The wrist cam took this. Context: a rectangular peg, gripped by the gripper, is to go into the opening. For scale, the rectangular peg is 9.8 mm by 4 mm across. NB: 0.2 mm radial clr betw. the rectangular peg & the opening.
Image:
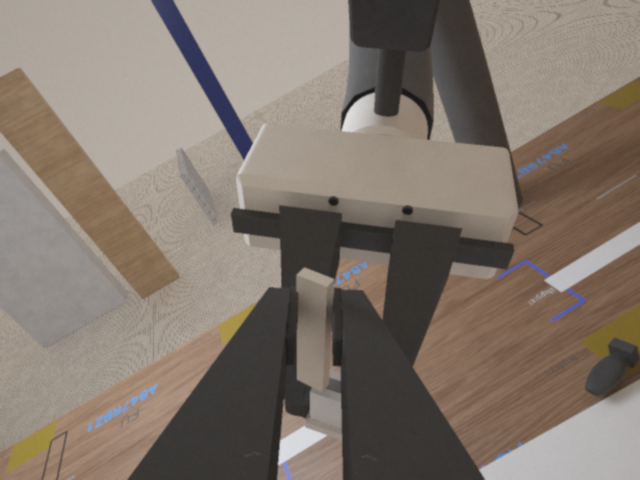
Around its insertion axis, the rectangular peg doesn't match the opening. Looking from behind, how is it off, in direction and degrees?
Clockwise by 12°
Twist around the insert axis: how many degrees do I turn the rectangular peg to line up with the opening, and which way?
12°, counterclockwise
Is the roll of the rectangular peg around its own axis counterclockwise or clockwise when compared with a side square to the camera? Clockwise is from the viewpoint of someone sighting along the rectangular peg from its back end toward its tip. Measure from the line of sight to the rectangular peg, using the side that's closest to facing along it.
Clockwise
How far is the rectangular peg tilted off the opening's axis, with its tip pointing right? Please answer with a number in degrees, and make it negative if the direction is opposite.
0
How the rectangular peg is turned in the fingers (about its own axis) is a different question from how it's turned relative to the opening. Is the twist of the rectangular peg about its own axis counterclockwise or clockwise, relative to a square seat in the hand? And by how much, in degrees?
Clockwise, 31°
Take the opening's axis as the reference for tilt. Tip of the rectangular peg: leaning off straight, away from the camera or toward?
Toward
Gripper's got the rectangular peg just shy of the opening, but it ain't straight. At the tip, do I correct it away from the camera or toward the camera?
Away
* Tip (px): [312, 381]
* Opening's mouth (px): [338, 386]
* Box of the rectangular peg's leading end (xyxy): [296, 371, 328, 392]
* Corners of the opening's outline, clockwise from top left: [325, 376], [355, 385], [351, 397], [321, 387]
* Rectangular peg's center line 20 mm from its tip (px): [313, 337]
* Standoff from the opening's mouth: 2.3 mm
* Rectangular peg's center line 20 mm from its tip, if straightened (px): [312, 346]
